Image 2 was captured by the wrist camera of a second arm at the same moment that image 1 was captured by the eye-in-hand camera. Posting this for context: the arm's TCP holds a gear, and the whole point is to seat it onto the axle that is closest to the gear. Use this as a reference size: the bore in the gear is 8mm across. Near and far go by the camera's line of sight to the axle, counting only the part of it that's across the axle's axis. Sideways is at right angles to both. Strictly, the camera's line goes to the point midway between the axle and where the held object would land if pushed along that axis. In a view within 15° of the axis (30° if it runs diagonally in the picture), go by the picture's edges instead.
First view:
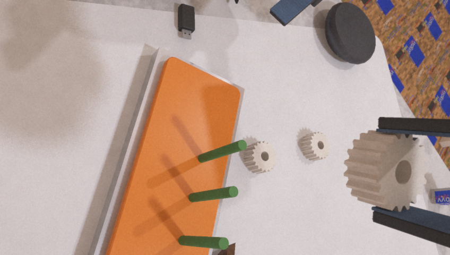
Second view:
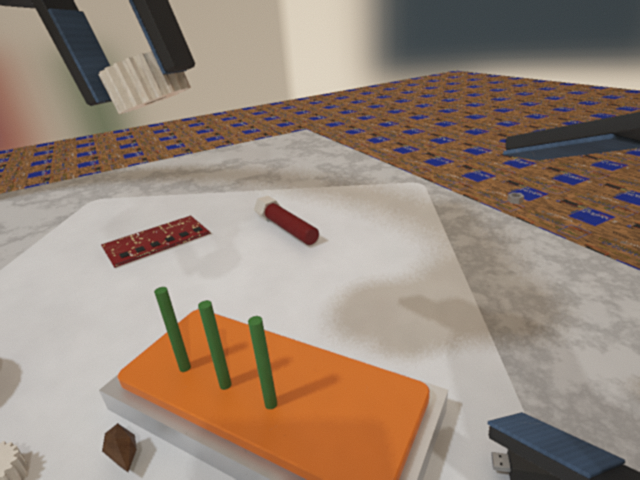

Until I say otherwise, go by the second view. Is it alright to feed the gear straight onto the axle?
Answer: No. Swing the gear's tail end 12° right and 12° towards the camera, pivoting on its leading end. Shift the gear 1.2 mm left and 1.6 mm away from the camera. Then slide it straight on.
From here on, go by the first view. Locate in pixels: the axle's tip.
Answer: (233, 191)
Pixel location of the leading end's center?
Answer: (369, 166)
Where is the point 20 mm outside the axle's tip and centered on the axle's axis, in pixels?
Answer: (255, 188)
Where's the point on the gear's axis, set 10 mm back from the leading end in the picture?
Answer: (394, 170)
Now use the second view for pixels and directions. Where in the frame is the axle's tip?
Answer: (204, 304)
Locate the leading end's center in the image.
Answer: (155, 100)
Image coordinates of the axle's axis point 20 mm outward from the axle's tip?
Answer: (195, 266)
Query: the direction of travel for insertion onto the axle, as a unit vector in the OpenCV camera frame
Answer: [0.08, 0.87, 0.48]
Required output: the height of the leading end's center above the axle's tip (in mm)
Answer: 88.3 mm
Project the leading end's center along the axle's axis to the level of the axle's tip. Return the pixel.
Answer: (207, 305)
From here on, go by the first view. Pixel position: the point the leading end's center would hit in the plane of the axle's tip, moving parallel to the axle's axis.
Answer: (234, 188)
